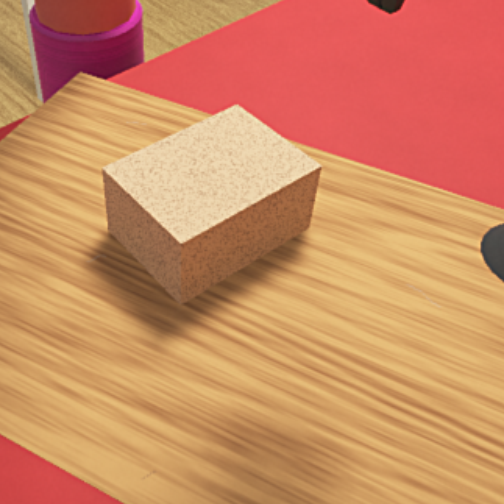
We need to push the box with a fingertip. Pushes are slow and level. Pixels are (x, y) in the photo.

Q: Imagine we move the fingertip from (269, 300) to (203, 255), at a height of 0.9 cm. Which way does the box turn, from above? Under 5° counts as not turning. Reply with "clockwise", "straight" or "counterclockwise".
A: clockwise
